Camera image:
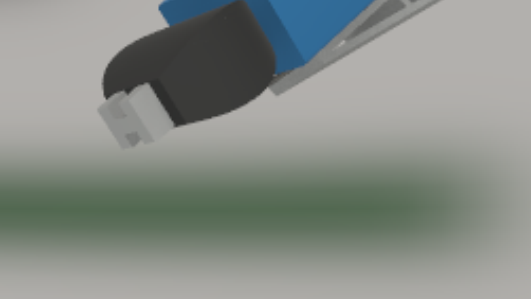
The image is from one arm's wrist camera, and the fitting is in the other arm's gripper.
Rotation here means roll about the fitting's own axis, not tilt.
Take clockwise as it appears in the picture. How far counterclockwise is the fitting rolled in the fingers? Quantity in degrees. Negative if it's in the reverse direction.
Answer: -16

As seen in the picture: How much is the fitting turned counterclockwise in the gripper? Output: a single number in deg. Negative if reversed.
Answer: -16
